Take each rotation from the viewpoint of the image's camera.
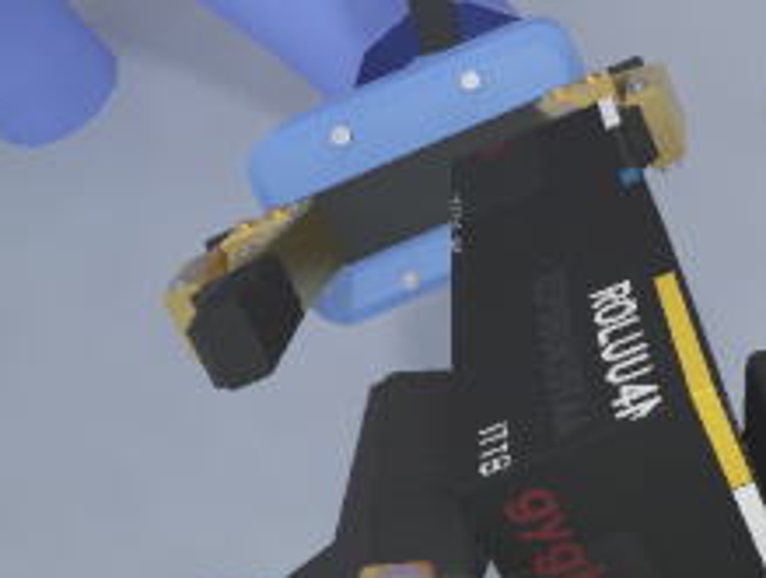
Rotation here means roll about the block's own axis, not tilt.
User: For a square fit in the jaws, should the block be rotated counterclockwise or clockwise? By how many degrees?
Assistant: clockwise, 22°
